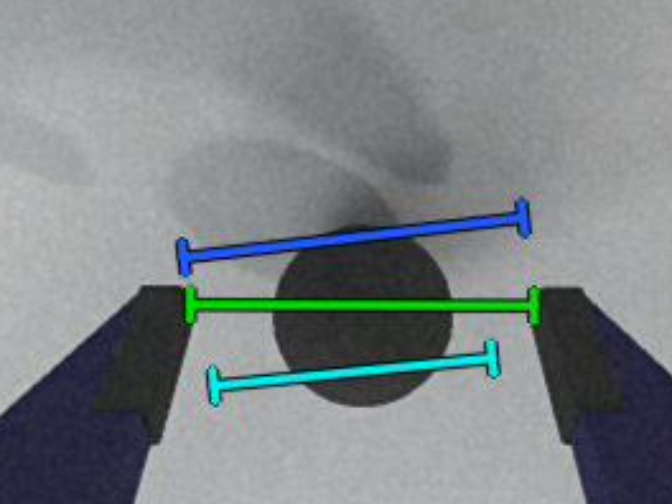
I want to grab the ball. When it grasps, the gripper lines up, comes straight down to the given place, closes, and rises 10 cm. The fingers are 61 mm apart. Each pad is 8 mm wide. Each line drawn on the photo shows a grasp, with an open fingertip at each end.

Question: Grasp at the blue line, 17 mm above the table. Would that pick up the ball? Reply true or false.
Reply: false
